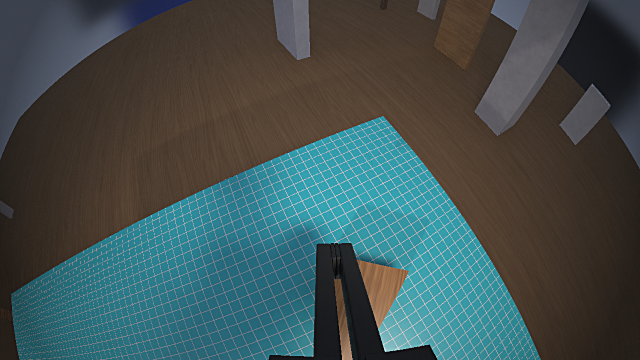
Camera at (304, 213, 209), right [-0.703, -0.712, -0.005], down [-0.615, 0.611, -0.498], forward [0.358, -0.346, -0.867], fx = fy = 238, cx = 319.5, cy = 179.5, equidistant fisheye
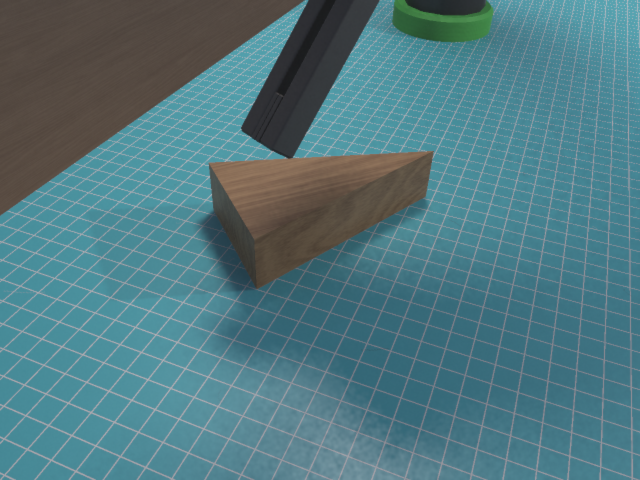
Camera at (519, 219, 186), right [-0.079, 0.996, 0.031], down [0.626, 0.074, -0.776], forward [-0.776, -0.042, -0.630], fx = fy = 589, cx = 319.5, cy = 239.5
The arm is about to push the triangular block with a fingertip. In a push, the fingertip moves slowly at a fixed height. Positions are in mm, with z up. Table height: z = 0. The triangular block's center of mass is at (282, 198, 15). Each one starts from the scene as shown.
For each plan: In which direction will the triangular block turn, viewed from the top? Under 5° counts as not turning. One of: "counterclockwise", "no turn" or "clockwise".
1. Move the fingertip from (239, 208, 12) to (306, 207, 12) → clockwise
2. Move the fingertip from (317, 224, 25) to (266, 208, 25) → counterclockwise
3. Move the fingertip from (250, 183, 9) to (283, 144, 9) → counterclockwise
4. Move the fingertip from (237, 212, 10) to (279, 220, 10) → clockwise
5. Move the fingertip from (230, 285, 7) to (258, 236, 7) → no turn
